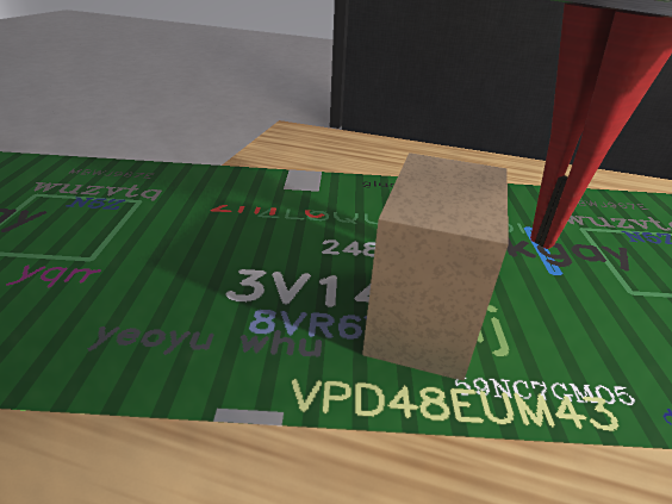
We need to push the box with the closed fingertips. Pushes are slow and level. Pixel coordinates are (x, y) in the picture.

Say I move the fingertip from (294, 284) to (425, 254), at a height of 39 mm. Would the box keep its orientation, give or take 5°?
No
